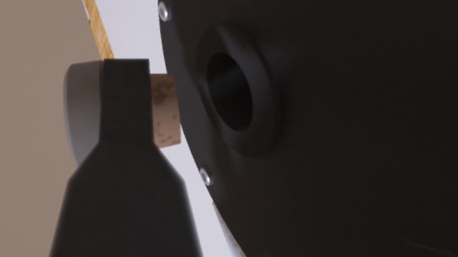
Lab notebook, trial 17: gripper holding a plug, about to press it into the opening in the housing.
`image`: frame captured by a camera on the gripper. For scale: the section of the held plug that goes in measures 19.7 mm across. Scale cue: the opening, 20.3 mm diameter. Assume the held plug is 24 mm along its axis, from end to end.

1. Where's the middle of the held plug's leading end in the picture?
[175, 108]

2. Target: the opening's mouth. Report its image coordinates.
[227, 92]

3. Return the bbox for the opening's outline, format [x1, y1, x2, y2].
[207, 52, 253, 131]

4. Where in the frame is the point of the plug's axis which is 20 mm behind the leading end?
[93, 118]

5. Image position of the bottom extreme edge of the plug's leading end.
[180, 143]

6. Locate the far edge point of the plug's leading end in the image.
[173, 110]

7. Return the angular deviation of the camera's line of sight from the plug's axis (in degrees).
86°

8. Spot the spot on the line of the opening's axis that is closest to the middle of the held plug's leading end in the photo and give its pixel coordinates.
[175, 108]

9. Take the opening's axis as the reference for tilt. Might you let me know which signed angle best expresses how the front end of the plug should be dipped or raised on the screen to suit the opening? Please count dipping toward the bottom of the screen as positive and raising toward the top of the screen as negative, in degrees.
-10°

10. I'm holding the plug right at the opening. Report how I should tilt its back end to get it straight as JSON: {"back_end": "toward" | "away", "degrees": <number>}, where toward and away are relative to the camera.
{"back_end": "toward", "degrees": 15}

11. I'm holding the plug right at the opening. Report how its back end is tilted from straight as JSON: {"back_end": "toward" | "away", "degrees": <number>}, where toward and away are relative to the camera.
{"back_end": "away", "degrees": 15}
